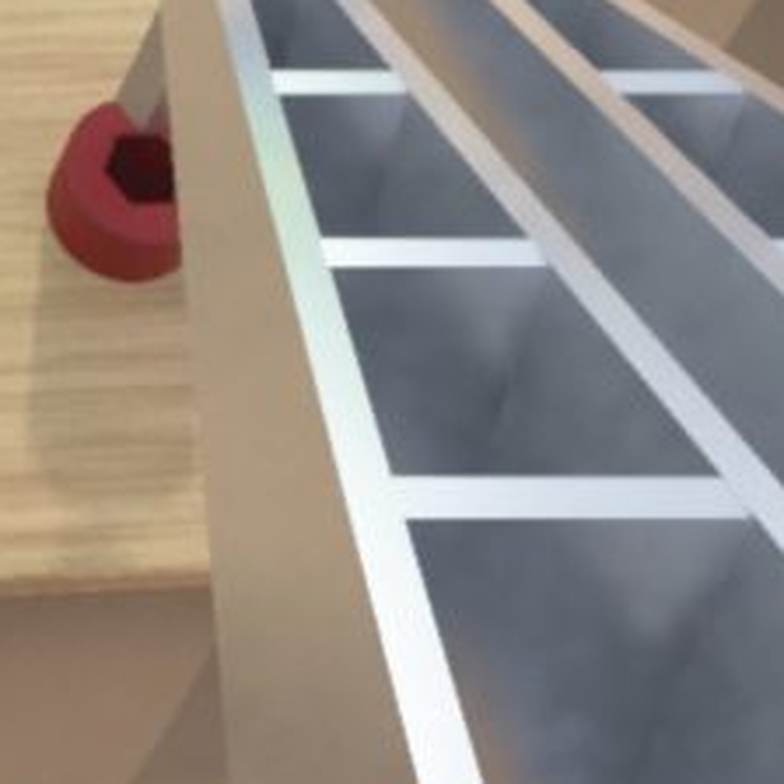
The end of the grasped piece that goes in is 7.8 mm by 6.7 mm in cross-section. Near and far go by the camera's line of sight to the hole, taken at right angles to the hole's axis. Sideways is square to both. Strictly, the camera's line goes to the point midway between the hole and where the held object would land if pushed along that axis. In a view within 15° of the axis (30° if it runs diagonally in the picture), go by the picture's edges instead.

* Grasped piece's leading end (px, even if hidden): (155, 101)
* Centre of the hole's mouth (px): (147, 167)
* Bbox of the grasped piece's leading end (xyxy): [121, 73, 190, 129]
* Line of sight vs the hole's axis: 28 degrees
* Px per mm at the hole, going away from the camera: 9.4
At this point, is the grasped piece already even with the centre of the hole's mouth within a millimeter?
No
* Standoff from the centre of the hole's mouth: 6.5 mm
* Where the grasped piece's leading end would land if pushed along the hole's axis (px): (139, 130)
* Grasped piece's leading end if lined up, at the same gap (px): (163, 138)
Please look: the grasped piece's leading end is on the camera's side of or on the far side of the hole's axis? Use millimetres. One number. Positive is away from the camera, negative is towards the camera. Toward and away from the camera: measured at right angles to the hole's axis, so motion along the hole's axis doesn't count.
+3.1
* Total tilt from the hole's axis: 2 degrees
